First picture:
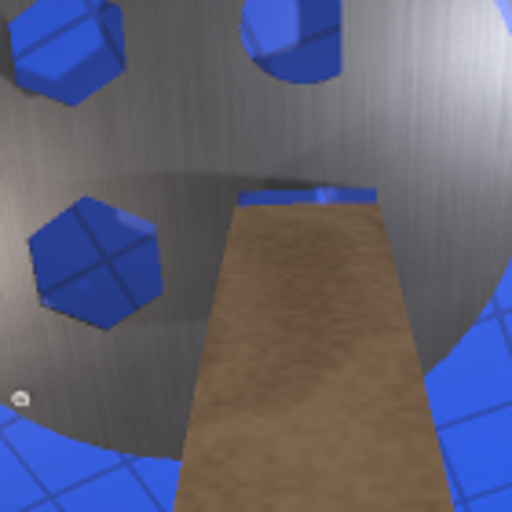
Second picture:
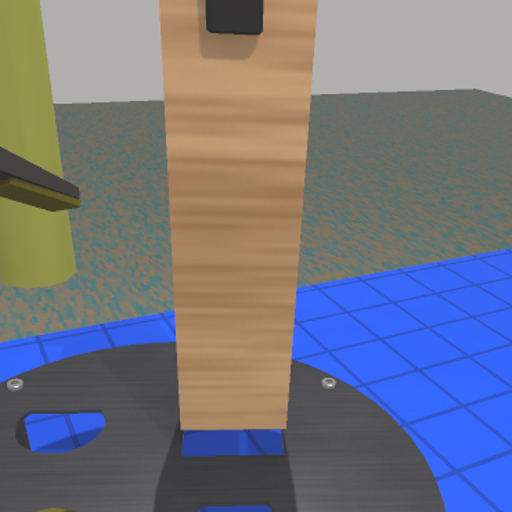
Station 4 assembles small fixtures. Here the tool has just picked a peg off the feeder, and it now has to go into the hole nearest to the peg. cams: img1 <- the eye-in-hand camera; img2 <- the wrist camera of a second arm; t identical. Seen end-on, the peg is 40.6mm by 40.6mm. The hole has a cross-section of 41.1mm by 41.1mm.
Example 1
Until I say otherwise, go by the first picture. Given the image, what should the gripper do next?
It's lined up and straight, so push it straight in.
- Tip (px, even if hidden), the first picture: [308, 265]
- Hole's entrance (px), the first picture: [308, 251]
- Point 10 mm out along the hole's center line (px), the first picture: [308, 263]
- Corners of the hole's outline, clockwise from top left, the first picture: [237, 192], [376, 188], [374, 309], [245, 313]
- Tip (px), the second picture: [232, 400]
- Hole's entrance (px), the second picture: [232, 423]
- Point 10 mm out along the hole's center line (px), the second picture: [232, 404]
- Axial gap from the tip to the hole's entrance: 12 mm
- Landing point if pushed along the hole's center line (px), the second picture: [232, 423]
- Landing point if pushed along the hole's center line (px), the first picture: [307, 251]
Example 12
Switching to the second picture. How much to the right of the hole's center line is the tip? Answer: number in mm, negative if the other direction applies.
0
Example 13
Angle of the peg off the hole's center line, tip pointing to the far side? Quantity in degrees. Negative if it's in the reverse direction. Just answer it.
0
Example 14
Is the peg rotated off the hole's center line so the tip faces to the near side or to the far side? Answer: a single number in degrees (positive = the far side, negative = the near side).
0
